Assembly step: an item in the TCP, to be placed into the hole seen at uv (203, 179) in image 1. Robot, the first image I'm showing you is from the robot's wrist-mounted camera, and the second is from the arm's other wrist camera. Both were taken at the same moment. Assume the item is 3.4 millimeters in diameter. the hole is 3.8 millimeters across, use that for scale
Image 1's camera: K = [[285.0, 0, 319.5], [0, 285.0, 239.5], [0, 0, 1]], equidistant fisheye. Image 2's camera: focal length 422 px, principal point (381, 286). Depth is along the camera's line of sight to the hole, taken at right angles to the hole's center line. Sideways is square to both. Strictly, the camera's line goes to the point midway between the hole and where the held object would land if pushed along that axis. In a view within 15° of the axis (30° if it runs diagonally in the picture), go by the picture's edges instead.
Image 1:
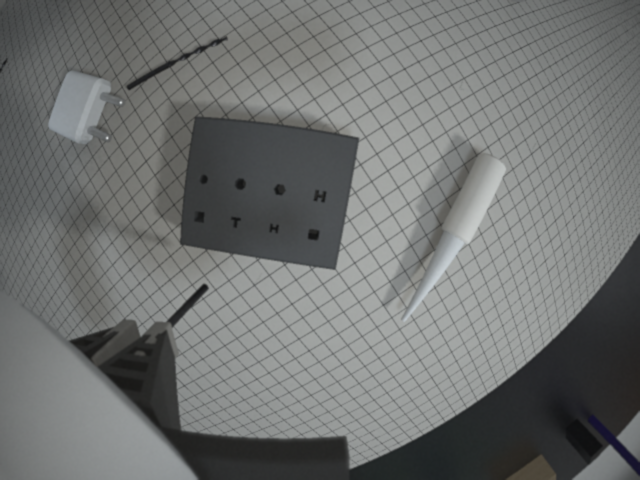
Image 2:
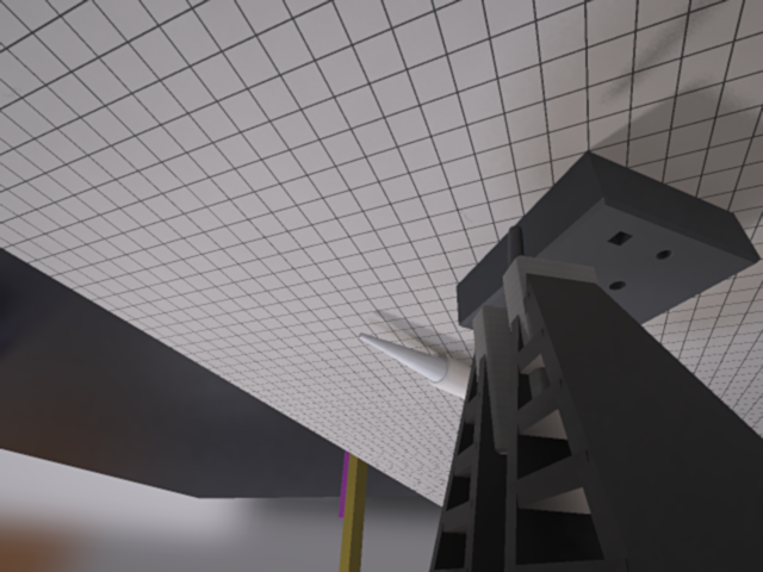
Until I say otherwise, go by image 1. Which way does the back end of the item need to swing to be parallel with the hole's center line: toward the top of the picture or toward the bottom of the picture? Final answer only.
Up
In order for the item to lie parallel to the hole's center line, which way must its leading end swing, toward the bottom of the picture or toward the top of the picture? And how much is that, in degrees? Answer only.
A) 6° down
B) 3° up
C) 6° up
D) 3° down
A
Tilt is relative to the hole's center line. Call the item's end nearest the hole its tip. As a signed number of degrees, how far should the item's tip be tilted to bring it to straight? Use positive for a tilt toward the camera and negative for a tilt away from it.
-23°
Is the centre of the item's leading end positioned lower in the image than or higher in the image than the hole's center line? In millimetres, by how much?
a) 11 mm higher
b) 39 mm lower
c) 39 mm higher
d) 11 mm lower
b
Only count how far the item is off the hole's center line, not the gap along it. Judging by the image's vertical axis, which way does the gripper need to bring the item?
Up
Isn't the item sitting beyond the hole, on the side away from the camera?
Yes
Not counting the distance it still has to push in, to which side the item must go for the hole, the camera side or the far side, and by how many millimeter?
To the camera side, 20 mm.
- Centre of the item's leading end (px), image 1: (206, 286)
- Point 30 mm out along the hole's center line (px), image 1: (169, 180)
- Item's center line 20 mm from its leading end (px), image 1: (177, 315)
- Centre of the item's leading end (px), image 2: (515, 230)
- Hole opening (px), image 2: (664, 254)
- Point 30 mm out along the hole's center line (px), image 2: (708, 356)
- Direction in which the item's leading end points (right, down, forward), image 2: [0.24, -0.53, 0.81]
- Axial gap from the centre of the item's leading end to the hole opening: 3 mm
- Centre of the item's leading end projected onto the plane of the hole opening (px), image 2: (513, 221)
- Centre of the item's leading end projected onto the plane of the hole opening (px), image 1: (208, 283)
